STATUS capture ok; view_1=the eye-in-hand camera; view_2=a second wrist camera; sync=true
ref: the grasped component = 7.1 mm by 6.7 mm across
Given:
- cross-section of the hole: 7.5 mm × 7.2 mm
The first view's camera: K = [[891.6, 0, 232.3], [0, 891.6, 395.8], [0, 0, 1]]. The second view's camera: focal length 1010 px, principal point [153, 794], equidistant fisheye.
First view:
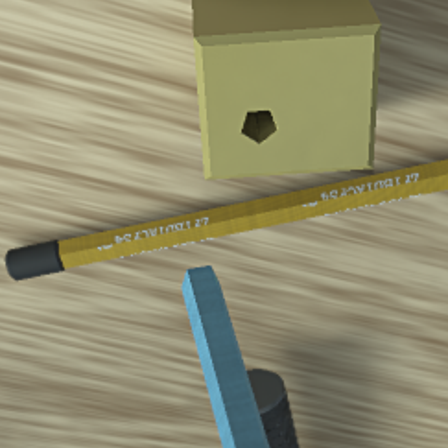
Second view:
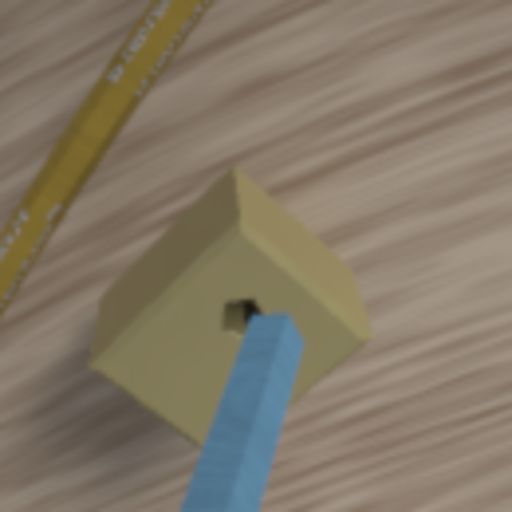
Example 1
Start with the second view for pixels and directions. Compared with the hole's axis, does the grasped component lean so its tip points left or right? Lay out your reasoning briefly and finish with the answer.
Tip at [274, 334]
30 mm back along its center line: [230, 472]
If it were straight, that would be at [294, 473]
The difference has a component of 63.8 px left
At about 10.22 px/mm, that's 63.8 / 10.22 = 6.2 mm
Its rear end leans asin(6.2 / 30) = 12° that way, so its tip points right
Answer: right
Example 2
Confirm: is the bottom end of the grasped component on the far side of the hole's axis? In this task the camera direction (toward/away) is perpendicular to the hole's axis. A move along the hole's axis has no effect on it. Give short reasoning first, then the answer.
The second view: tip at [274, 334], hole at [242, 318]
The first view: tip at [199, 278], hole at [259, 126]
Let g be the gap along the axis, d the offset away from the second view's camera, and s the offset to the right in the second view
s ≈ 4.1 mm
In the second view it looks 2.3 mm out along the axis: 0.44 g + 0.9 d - 0.02 s = 2.3
In the first view it looks 24.3 mm out along the axis: 0.41 g - 0.62 d - 0.67 s = 24.3
Solving: g = 40.2 mm, d = -17.0 mm
Answer: no
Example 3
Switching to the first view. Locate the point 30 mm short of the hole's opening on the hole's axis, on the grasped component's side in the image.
[270, 194]
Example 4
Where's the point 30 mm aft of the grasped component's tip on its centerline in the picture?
[233, 398]
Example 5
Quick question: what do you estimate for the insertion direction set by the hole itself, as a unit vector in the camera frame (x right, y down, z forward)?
[-0.05, -0.65, 0.76]
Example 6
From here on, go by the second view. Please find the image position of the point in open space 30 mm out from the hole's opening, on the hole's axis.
[251, 411]
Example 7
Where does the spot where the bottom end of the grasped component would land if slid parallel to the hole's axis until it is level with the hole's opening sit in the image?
[256, 220]
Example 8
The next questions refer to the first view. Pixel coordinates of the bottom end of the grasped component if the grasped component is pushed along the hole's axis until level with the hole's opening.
[196, 176]
